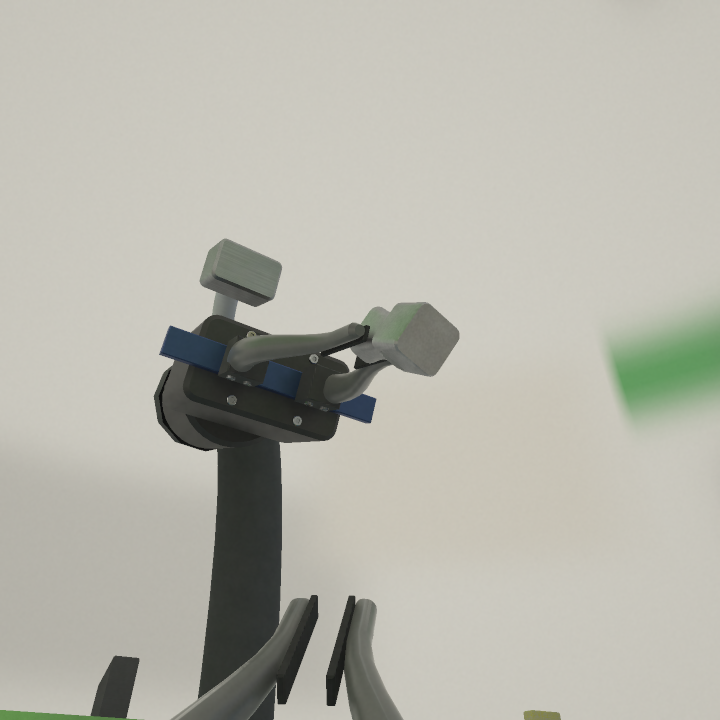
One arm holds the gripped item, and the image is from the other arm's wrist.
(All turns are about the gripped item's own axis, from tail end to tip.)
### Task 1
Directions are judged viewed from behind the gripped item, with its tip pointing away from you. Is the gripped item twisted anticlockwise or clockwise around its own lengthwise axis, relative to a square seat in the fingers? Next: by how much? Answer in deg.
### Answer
Anticlockwise, 17°

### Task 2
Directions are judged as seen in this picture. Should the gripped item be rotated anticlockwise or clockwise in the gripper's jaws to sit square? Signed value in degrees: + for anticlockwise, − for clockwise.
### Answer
17

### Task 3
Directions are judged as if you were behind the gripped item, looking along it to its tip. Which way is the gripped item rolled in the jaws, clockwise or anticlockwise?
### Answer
Anticlockwise

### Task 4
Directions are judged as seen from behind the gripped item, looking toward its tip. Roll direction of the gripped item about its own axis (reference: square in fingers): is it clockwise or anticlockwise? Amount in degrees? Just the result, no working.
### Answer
Anticlockwise, 17°
